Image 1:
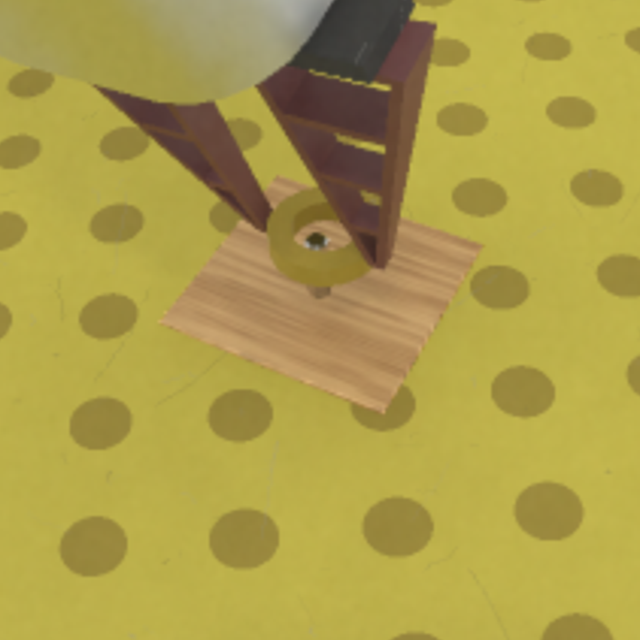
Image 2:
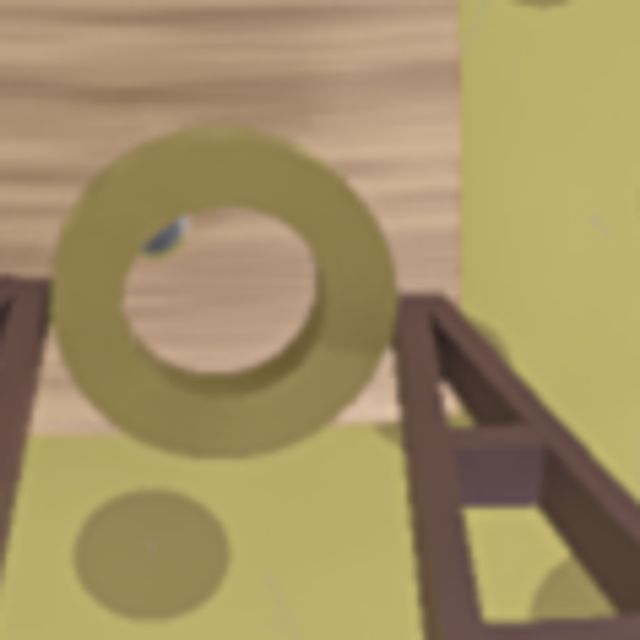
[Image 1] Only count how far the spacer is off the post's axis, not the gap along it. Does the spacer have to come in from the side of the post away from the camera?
No
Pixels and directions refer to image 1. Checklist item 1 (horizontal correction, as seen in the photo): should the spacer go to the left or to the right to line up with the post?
Left
